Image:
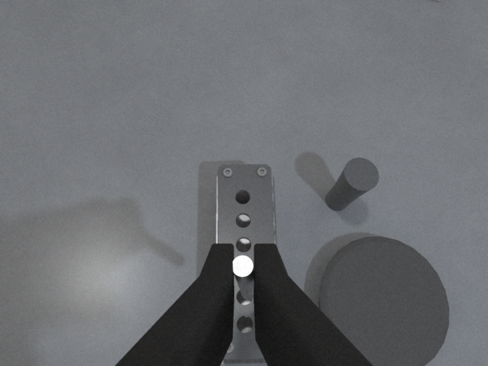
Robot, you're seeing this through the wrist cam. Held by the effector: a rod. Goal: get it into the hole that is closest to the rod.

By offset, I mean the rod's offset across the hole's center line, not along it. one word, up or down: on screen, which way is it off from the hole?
down
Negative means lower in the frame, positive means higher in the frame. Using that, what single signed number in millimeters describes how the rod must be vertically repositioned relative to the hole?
+3.4 mm
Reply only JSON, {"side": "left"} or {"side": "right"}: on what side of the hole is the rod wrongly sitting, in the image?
{"side": "right"}
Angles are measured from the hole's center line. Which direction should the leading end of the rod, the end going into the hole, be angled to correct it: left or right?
left
